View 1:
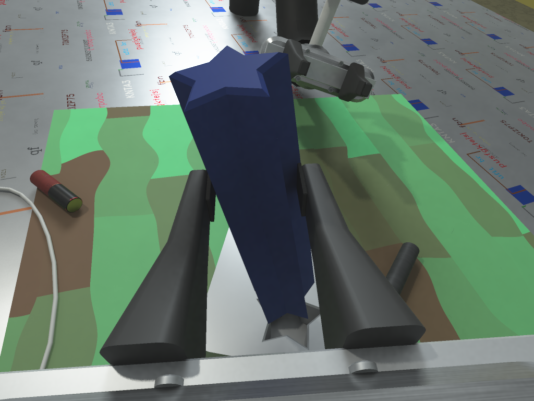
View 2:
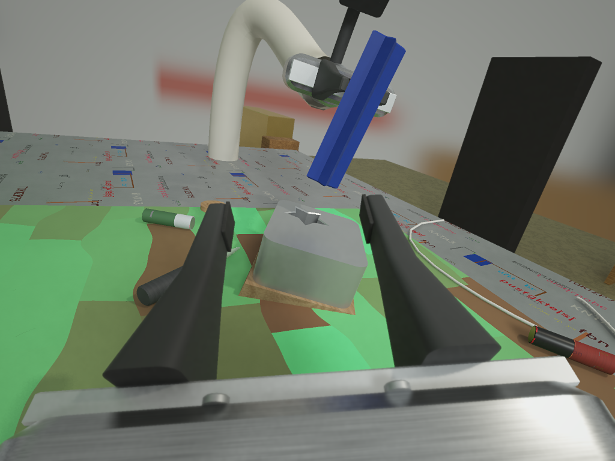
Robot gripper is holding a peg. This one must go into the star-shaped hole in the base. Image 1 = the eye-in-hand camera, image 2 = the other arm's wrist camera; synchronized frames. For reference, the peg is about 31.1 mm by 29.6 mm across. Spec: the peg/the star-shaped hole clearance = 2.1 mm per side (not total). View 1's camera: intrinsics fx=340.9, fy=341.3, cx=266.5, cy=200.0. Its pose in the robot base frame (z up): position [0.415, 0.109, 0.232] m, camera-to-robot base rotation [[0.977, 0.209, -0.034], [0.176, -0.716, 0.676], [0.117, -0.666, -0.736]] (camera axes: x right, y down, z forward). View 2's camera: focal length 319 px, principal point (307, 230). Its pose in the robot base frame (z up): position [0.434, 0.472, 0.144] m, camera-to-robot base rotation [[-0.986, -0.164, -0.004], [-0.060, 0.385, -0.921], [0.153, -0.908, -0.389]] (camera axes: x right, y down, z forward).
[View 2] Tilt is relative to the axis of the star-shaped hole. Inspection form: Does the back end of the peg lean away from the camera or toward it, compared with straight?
The back end leans 4° away from the camera.
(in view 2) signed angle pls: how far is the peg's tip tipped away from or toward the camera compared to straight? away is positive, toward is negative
-4°
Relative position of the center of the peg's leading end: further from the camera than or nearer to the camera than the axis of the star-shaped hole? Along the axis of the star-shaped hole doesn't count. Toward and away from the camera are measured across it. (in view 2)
Further
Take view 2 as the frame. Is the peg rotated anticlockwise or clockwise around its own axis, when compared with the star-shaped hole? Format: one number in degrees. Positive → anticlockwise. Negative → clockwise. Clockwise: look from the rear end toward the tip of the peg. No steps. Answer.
14
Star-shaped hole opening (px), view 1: (289, 315)
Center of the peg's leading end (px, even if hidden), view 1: (285, 296)
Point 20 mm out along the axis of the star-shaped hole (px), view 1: (290, 298)
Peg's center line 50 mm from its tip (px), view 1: (270, 240)
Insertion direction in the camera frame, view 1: [0.02, 0.69, 0.72]
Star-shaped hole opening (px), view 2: (307, 216)
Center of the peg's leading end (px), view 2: (320, 181)
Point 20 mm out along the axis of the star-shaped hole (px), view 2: (313, 196)
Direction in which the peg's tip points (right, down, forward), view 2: [-0.42, 0.85, 0.32]
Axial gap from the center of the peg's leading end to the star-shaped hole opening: 32.9 mm
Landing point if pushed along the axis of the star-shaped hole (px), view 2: (309, 214)
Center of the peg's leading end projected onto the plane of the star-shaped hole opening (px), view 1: (284, 324)
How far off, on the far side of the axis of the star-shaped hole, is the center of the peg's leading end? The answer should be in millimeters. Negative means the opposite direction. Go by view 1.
-5.9
